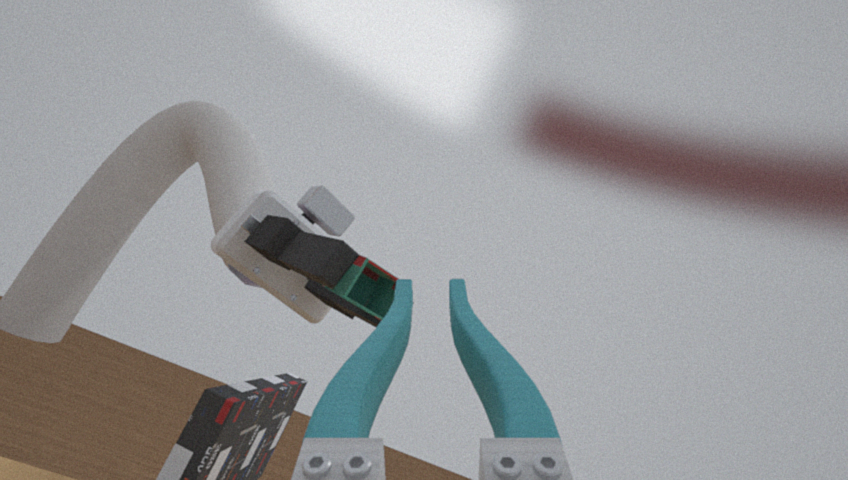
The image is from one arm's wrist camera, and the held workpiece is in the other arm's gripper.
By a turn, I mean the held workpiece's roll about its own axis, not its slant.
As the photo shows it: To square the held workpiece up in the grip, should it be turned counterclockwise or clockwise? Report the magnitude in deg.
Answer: 7.5° clockwise

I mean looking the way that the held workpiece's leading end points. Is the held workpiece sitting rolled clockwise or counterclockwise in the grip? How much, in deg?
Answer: 7.5° clockwise

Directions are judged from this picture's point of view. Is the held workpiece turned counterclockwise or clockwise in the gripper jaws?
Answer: Counterclockwise

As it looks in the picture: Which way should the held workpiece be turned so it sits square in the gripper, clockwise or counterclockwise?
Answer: Clockwise
